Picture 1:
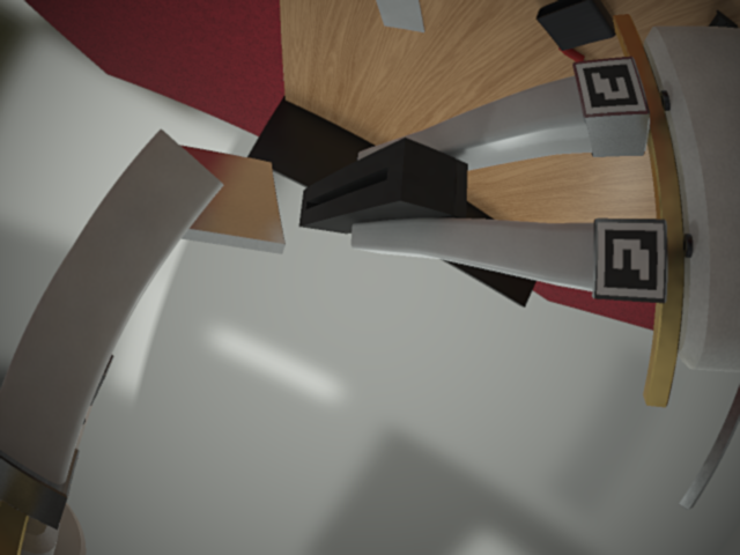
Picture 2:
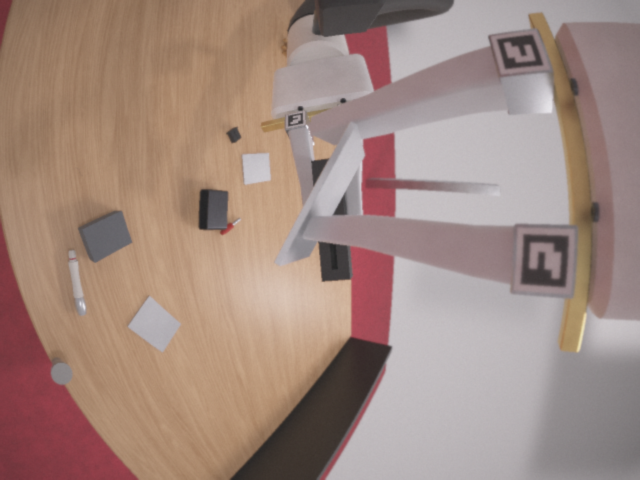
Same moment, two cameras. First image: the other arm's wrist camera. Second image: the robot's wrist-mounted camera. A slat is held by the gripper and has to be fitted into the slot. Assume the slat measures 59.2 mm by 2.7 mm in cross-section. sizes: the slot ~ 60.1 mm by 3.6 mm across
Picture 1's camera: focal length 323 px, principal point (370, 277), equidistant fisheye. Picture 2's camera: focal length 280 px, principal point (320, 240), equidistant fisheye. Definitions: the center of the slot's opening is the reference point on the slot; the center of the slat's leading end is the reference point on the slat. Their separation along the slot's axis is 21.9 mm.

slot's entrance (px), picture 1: (337, 193)
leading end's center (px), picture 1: (275, 196)
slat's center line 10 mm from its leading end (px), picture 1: (243, 190)
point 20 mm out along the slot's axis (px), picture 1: (280, 181)
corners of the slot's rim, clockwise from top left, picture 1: (306, 201), (388, 167), (386, 180), (305, 210)
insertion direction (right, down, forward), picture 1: [0.85, 0.08, 0.53]
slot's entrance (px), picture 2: (330, 218)
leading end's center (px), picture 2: (334, 204)
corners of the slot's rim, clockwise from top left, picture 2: (322, 169), (328, 168), (338, 269), (331, 269)
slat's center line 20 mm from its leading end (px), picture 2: (327, 200)
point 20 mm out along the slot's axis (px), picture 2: (324, 213)
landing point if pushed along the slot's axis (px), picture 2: (339, 210)
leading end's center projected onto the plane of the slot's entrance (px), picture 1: (339, 208)

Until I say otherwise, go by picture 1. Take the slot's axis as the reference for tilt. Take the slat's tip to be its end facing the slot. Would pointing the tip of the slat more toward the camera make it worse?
Yes

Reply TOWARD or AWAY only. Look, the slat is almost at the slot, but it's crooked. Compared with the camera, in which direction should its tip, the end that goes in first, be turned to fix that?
AWAY

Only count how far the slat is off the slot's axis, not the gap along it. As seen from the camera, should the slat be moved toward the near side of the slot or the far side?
far

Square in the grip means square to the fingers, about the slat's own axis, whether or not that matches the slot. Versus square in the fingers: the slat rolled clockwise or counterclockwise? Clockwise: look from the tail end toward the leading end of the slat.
clockwise

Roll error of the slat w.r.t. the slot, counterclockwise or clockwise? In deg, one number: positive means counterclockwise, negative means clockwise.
-35
